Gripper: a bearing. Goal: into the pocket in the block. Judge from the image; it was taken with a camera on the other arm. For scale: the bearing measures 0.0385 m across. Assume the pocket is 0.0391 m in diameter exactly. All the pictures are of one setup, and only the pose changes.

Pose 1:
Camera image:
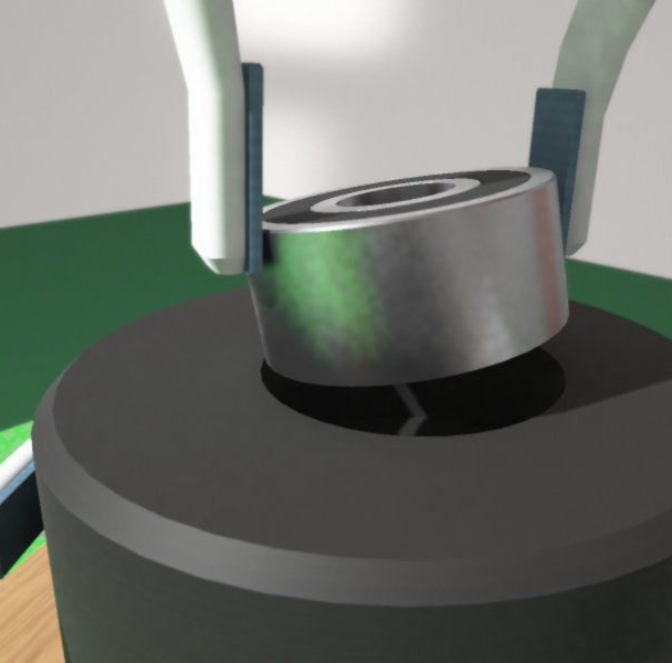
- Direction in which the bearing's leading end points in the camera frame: [0.14, 0.94, 0.30]

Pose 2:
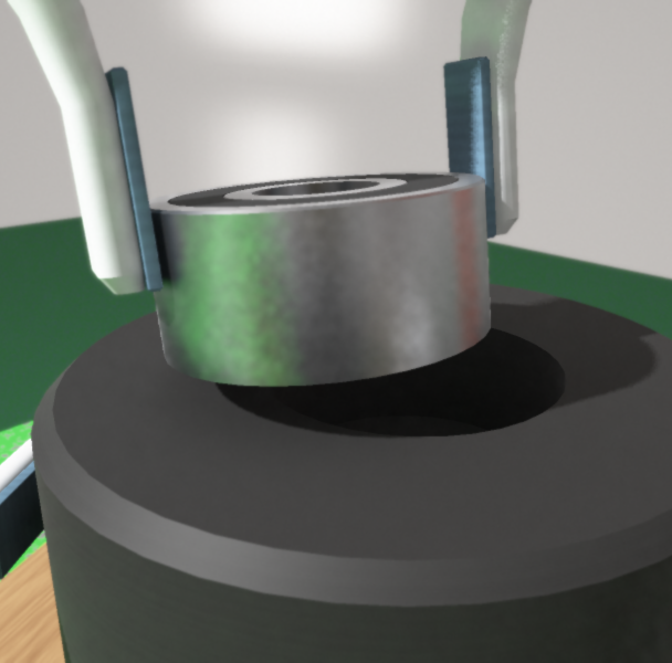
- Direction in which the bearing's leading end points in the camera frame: [0.06, 0.96, 0.28]

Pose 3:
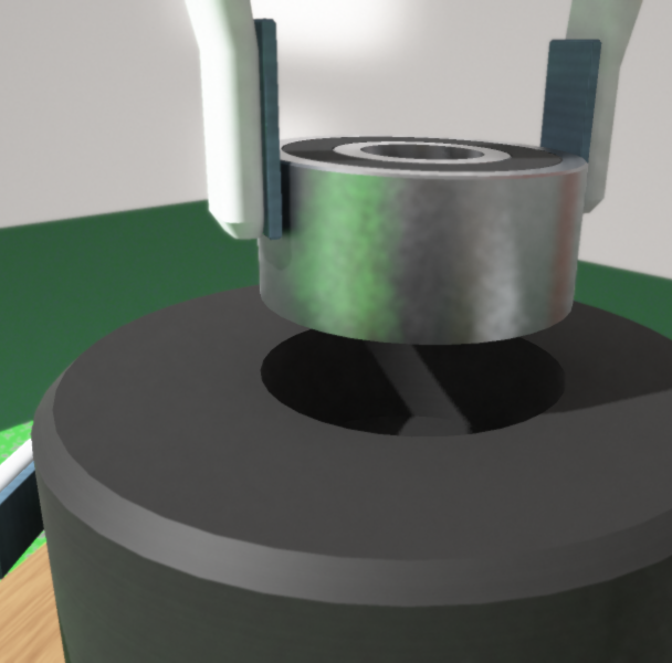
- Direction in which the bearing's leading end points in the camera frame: [-0.04, 0.94, 0.34]

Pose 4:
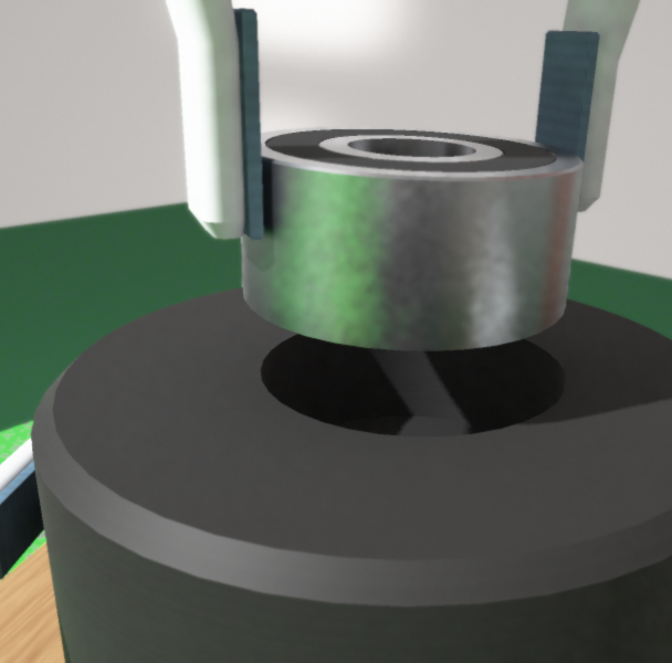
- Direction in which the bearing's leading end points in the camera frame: [-0.05, 0.93, 0.36]

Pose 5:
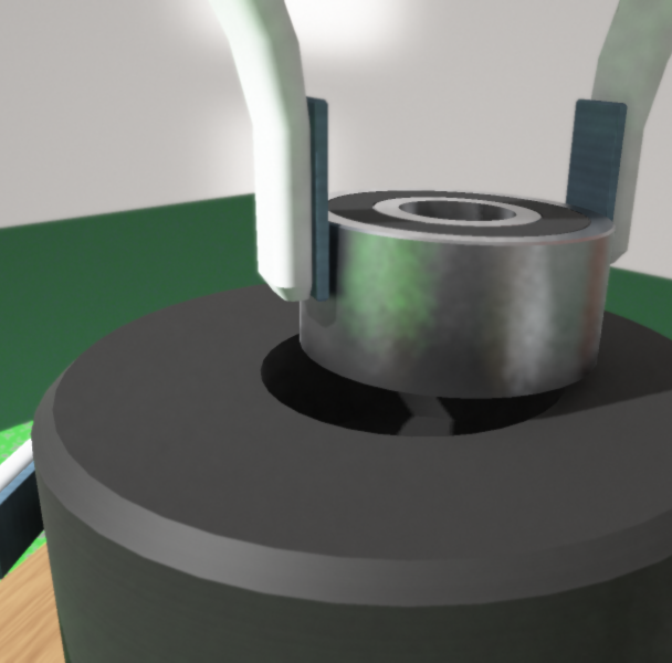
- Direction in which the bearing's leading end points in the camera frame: [-0.06, 0.95, 0.32]

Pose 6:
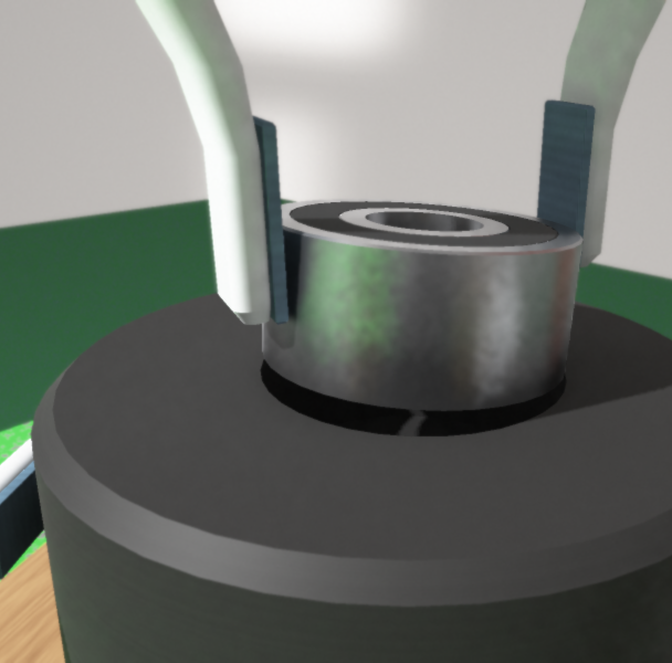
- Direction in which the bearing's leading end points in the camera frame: [-0.08, 0.95, 0.29]

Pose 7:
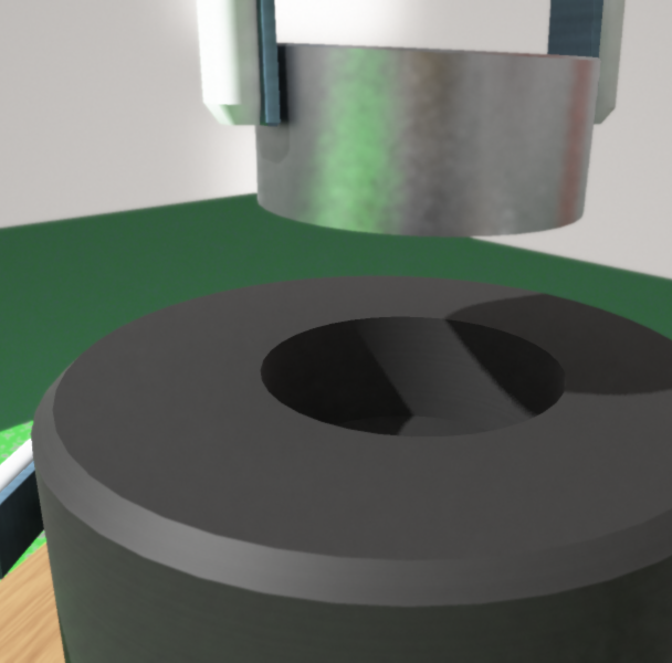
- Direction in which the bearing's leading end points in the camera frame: [-0.04, 0.94, 0.34]
